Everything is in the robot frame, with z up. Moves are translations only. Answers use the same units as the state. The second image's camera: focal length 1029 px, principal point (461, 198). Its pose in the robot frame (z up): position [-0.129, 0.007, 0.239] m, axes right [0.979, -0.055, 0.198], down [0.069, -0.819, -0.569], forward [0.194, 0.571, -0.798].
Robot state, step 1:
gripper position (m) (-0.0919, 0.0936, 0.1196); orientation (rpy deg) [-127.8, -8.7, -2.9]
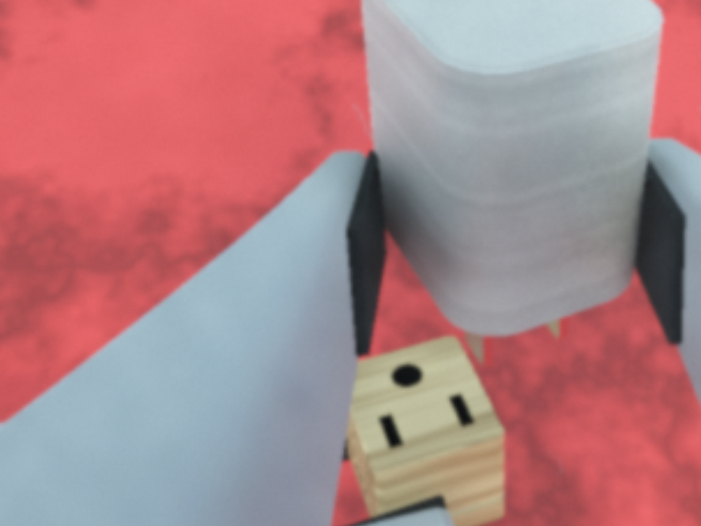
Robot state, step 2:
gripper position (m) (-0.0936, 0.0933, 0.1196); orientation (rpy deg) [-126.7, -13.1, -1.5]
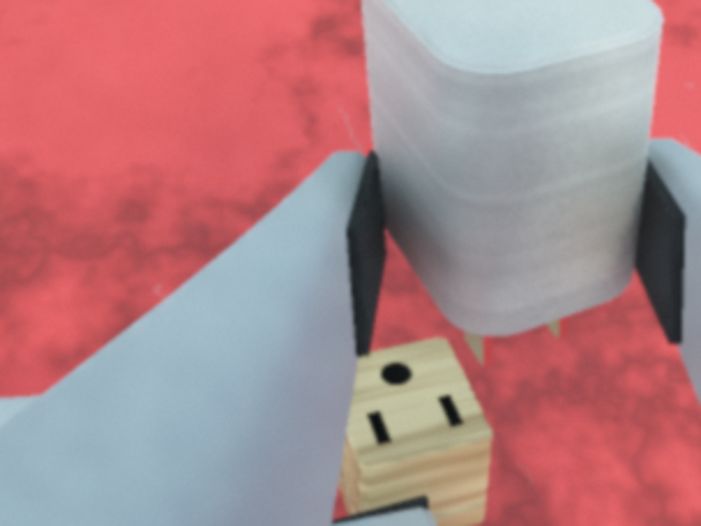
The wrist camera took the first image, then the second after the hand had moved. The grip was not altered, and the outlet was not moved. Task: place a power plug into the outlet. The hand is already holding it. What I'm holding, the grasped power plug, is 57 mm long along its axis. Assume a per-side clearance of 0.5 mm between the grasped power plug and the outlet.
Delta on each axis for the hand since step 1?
(-0.0017, -0.0003, 0.0000)

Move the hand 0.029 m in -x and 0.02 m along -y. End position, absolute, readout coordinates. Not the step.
(-0.1226, 0.0733, 0.1196)

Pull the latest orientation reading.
[-126.7, -13.1, -1.5]
